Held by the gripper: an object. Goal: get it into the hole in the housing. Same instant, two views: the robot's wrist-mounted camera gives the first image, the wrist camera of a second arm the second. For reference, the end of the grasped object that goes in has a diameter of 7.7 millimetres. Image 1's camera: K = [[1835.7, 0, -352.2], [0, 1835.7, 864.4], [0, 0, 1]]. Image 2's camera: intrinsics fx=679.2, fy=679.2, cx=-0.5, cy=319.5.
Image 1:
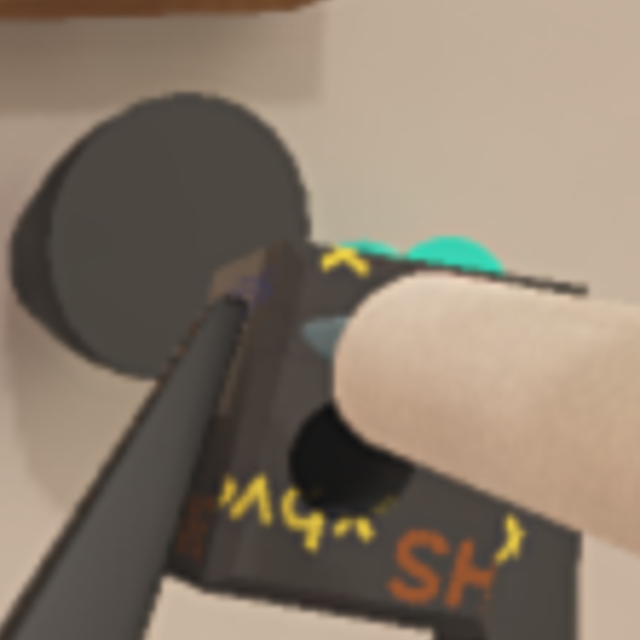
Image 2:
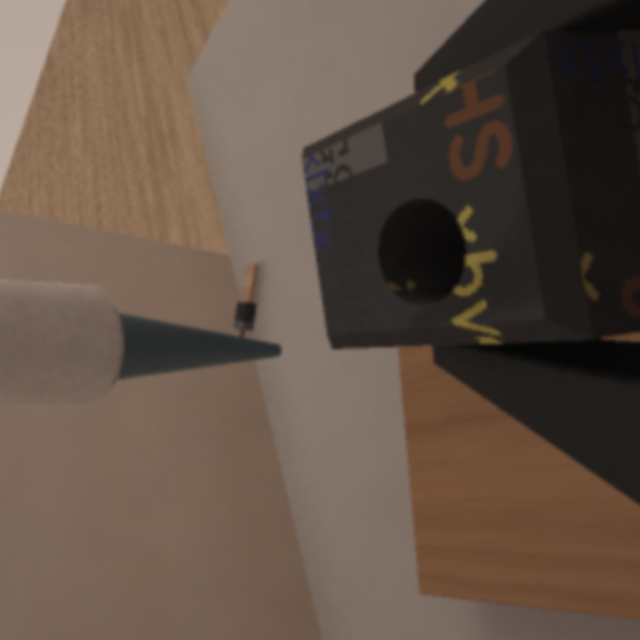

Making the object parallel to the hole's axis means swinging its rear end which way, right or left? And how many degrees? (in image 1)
6° left
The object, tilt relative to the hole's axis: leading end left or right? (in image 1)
left
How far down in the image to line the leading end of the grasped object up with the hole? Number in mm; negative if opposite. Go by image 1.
11
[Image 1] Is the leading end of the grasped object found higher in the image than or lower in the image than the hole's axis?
higher
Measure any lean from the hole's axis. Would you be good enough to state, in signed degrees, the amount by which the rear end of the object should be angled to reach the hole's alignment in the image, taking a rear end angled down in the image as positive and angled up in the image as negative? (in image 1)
-8°
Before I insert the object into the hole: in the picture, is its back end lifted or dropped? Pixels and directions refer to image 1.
Dropped
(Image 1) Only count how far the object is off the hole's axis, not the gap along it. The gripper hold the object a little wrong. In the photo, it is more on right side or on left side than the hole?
Left side
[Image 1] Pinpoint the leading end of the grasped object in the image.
[311, 331]
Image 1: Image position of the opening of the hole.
[352, 459]
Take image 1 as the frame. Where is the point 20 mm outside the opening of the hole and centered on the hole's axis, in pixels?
[414, 462]
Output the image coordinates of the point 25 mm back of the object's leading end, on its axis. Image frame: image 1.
[425, 365]
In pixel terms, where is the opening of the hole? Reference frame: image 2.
[418, 252]
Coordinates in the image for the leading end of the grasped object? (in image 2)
[277, 350]
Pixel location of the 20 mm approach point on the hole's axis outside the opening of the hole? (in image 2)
[250, 269]
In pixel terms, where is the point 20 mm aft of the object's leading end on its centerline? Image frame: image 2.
[123, 346]
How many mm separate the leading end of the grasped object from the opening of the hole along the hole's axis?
12 mm
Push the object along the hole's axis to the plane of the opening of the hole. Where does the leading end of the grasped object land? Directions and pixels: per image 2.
[365, 338]
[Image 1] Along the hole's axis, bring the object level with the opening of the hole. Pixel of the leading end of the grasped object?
[280, 338]
